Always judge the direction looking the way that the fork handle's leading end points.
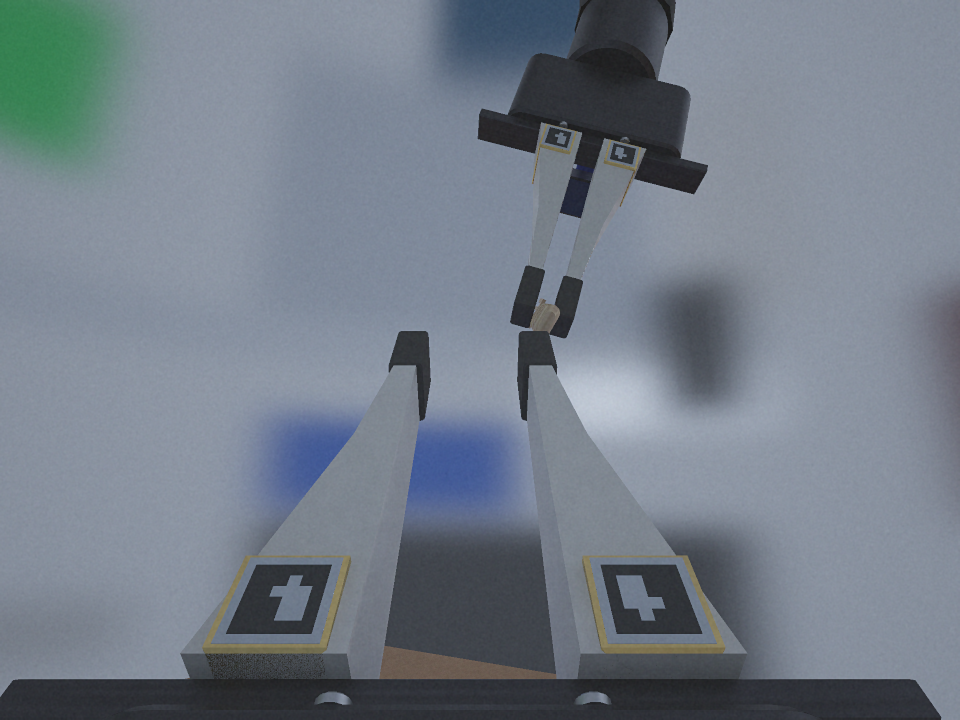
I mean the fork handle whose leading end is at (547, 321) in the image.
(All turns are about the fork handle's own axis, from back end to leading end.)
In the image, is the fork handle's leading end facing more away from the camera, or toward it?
Toward
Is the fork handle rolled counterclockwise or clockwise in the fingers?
Counterclockwise
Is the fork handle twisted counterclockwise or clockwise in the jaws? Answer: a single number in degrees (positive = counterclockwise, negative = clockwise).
14
